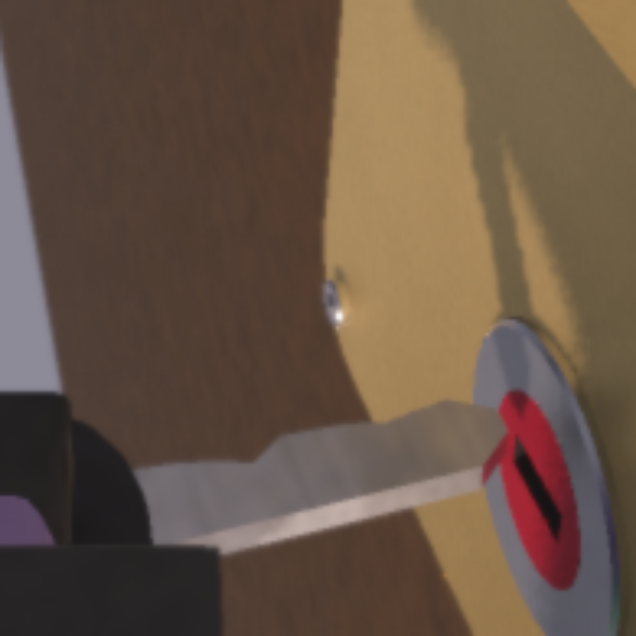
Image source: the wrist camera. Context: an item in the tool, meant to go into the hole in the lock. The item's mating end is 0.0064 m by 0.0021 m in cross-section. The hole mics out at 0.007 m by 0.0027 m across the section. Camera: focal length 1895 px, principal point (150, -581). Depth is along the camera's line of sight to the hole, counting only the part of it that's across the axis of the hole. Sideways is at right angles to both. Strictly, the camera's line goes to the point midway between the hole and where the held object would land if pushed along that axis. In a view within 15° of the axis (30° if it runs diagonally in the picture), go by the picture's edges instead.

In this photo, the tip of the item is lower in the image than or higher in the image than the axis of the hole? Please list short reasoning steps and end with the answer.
Tip at (501, 430), hole at (537, 487)
Gap along the axis ≈ 1.7 mm
Pushed straight in, it lands at (523, 426)
Its miss has a component of 63.4 px toward the top of the picture
Scale that way ≈ 16.54 px/mm
Offset = 63.4 / 16.54 = 3.8 mm
=> higher
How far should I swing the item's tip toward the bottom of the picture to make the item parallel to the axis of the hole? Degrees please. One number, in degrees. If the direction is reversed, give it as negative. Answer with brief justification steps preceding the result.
Tip at (501, 430)
20 mm back along its center line: (229, 496)
If it were straight, that would be at (229, 488)
The difference has a component of 8.0 px toward the bottom of the picture
At about 17.06 px/mm, that's 8.0 / 17.06 = 0.5 mm
Its tail end leans asin(0.5 / 20) = 1° that way, so its tip points toward the top of the picture
=> 1
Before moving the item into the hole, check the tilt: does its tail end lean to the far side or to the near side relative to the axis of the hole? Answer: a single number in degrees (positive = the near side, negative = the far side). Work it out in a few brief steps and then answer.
If it were straight, the item would be seen about 69° from end-on
It's seen about 70° from end-on
Its tail end leans 70 - 69 = 1° to the far side, so its tip points to the near side
=> -1
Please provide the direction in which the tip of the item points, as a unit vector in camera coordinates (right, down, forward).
[0.96, -0.09, 0.25]
